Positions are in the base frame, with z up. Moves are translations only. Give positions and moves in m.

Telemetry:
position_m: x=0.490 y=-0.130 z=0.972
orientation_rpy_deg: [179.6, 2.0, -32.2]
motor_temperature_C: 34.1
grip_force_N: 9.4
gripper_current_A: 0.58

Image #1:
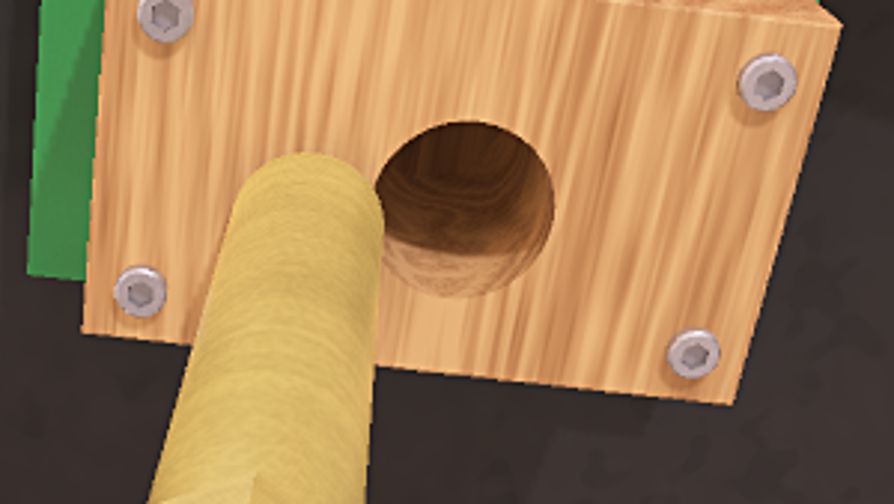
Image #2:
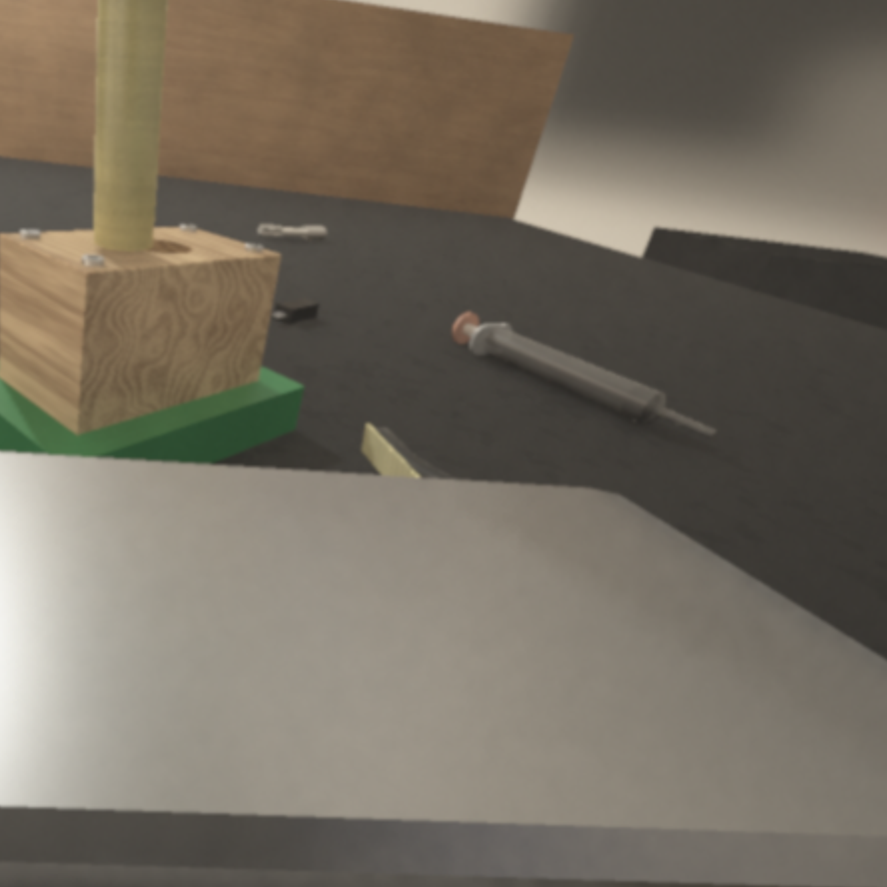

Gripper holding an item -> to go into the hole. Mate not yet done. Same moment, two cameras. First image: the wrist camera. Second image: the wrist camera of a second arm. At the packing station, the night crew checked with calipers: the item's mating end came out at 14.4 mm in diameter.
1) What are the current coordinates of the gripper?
x=0.490 y=-0.130 z=0.972
